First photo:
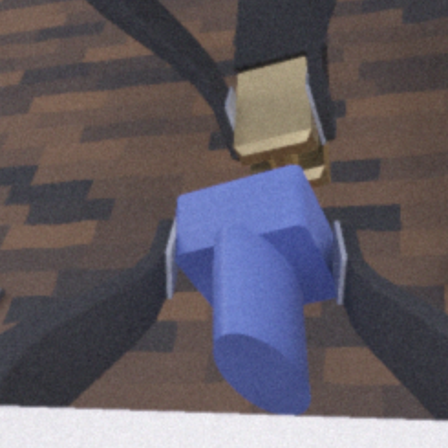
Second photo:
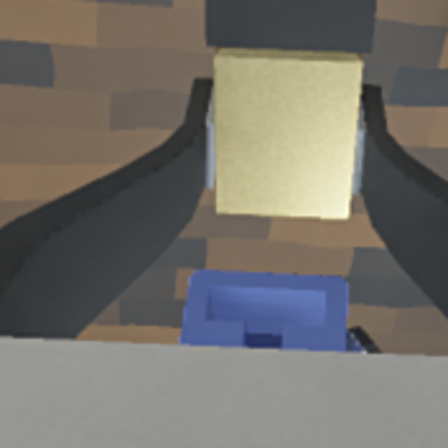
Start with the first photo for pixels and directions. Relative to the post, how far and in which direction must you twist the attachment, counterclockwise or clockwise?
Twist it 2° clockwise.

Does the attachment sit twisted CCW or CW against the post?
It sits twisted 2° CCW.

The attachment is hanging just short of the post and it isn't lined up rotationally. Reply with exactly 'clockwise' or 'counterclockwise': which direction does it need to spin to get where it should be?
clockwise

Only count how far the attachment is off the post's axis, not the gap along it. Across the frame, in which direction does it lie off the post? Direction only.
left

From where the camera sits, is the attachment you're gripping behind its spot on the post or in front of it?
In front

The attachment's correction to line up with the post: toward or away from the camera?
Away

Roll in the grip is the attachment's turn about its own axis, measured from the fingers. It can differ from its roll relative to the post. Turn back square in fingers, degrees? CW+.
+21°

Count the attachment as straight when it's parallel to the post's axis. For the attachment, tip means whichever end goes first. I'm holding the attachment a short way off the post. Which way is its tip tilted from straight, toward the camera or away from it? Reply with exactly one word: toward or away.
toward

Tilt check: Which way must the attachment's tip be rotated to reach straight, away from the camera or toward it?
The tip must be rotated 3° away from the camera.

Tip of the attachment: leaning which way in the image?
Left
